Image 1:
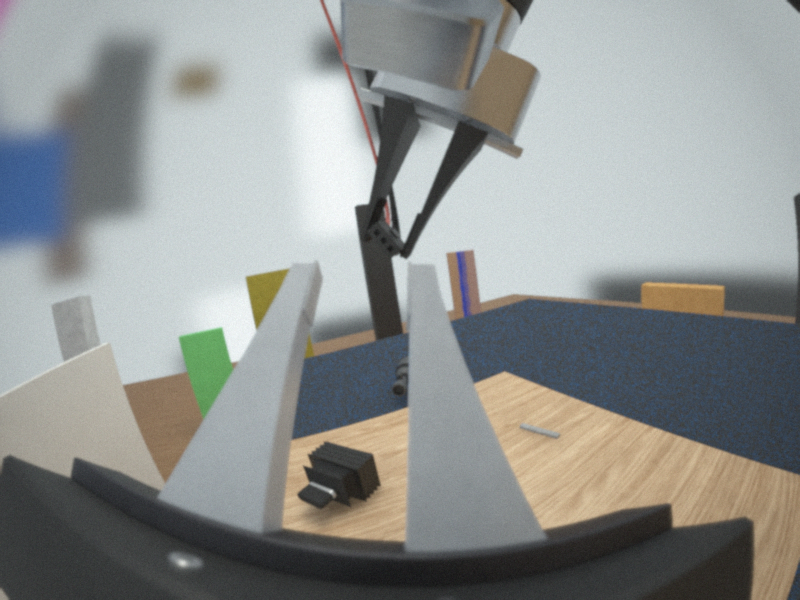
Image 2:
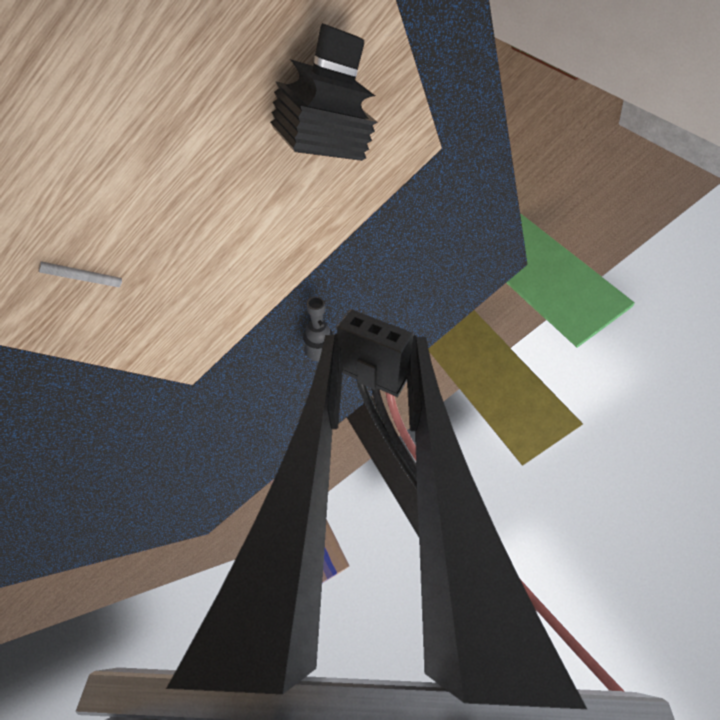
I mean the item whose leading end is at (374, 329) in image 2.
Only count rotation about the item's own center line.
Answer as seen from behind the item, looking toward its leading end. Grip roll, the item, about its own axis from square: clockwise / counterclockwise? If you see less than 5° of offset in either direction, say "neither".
counterclockwise

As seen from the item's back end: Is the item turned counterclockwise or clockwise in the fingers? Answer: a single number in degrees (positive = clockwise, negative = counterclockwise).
-27

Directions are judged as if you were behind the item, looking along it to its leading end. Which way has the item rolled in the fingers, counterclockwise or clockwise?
counterclockwise
